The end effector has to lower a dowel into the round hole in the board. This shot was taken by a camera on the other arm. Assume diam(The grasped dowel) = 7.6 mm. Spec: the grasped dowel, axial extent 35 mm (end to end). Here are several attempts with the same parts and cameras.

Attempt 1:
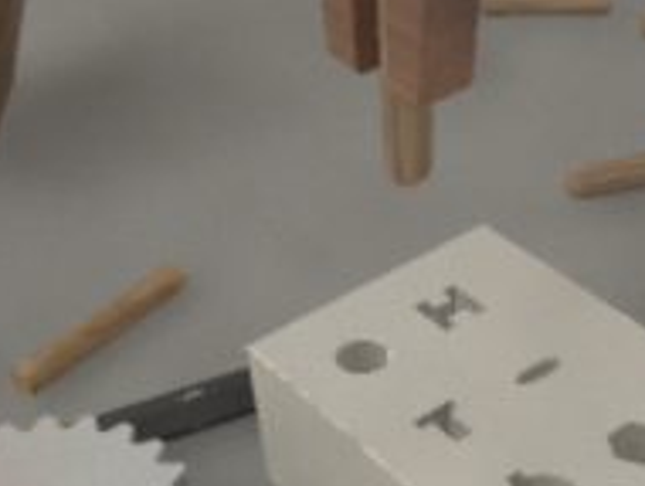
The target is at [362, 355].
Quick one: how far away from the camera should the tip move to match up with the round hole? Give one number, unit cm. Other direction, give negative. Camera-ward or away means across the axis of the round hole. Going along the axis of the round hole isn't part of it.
-0.90

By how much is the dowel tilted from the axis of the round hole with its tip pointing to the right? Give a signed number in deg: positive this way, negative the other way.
-3

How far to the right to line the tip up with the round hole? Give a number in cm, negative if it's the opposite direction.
-0.93

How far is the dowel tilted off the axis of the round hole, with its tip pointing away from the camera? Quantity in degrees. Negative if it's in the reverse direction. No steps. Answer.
2
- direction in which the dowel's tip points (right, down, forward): [0.05, 0.74, 0.67]

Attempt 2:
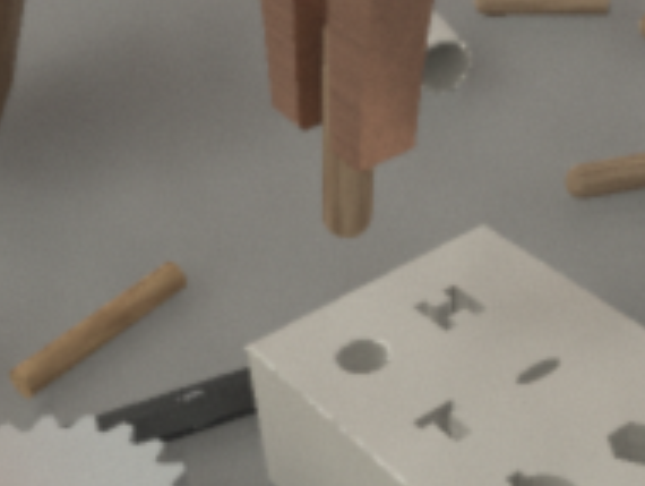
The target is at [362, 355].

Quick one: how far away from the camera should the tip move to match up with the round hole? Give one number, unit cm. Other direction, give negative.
-0.45

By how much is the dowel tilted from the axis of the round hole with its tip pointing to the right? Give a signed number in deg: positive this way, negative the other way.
-6

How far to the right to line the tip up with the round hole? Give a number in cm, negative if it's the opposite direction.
0.05

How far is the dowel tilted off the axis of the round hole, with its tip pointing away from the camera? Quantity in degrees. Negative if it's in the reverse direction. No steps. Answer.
4
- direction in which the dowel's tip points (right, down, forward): [-0.01, 0.71, 0.70]

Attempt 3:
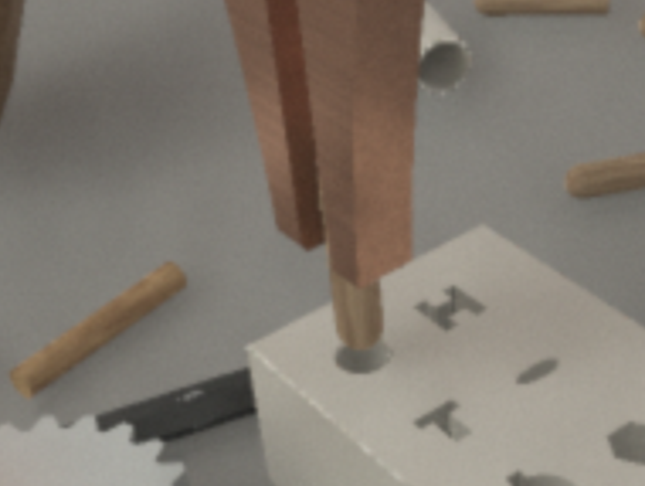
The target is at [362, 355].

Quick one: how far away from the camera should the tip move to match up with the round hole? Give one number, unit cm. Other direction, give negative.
0.00

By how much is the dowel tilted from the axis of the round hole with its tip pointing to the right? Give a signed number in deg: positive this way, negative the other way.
0

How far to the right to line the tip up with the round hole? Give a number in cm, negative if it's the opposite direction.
0.00

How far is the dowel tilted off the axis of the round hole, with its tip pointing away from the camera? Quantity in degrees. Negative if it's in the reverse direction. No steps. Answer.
0
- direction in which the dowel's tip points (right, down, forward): [0.10, 0.75, 0.65]
